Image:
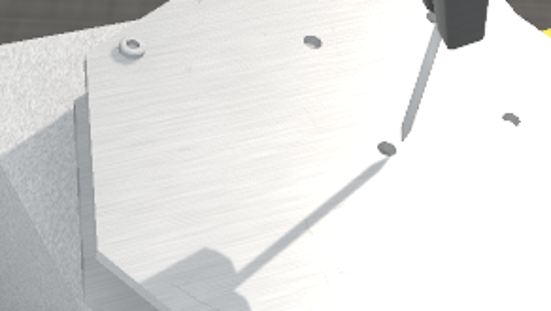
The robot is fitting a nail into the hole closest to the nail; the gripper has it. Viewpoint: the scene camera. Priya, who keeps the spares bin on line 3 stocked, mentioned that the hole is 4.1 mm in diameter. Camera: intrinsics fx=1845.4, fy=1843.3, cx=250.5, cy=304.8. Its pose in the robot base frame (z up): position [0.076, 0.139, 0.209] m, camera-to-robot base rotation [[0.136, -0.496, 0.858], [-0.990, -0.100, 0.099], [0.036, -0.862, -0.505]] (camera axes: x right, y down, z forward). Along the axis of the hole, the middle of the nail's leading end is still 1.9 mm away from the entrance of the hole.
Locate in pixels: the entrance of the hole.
(387, 148)
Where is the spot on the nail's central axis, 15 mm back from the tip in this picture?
(420, 84)
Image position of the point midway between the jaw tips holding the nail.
(450, 15)
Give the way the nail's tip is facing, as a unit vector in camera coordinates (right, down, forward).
[-0.20, 0.71, 0.68]
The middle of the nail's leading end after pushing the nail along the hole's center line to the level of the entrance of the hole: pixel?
(399, 147)
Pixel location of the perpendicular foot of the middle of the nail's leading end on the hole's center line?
(389, 142)
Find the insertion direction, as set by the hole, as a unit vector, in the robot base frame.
[0.30, 0.24, -0.92]
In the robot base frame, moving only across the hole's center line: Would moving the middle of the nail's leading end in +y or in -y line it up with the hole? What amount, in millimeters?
2 mm +y
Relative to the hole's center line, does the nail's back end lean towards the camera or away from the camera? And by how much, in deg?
5.7° away
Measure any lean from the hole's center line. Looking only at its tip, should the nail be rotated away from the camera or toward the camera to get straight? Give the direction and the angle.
Away from the camera, 5.7°
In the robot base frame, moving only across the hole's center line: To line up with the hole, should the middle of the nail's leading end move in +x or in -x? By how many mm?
1 mm -x
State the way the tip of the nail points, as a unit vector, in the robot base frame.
[0.20, 0.19, -0.96]
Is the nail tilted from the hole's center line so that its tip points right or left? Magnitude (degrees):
4.0° right
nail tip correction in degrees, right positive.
-4.0
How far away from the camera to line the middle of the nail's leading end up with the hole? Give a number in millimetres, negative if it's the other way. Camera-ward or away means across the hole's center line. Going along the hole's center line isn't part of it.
-2
